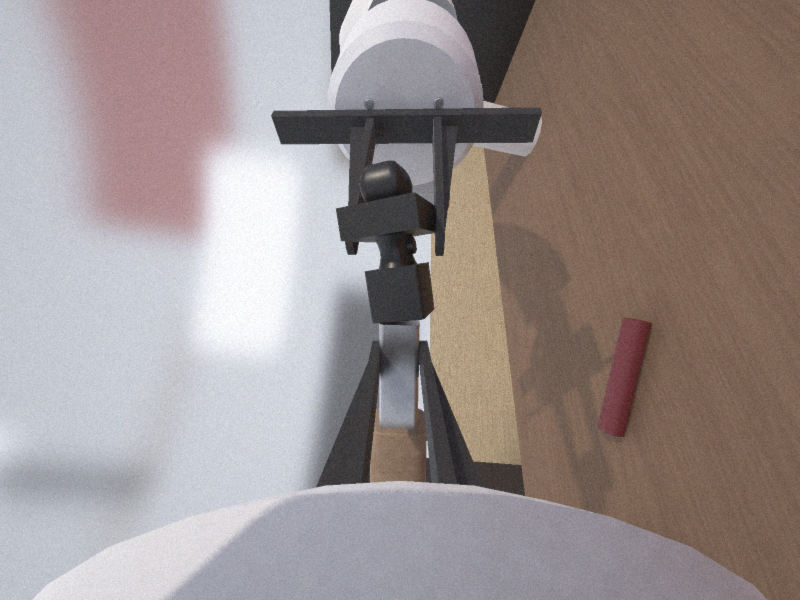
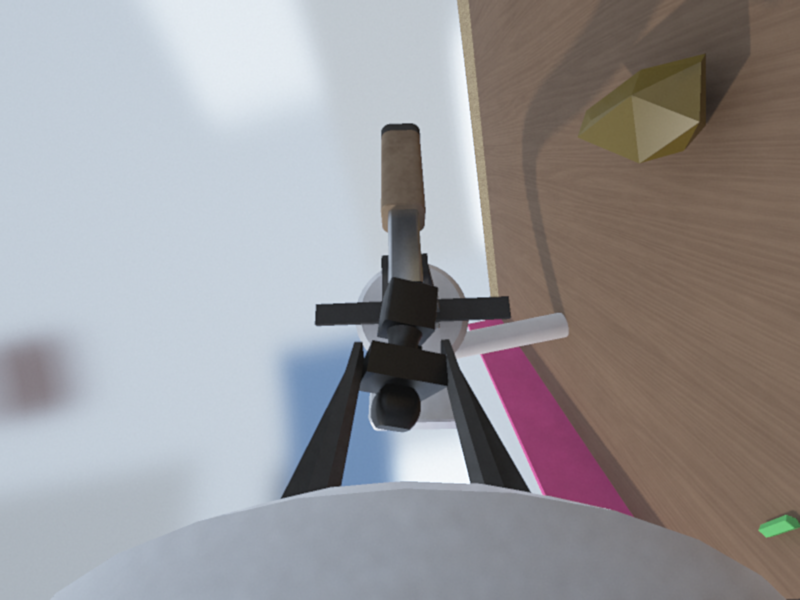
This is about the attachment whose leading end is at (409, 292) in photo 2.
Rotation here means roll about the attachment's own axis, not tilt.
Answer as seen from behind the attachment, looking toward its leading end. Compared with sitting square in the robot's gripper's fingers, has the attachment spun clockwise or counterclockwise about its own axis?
clockwise
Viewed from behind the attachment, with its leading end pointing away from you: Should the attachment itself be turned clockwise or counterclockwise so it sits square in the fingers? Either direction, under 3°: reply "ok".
counterclockwise
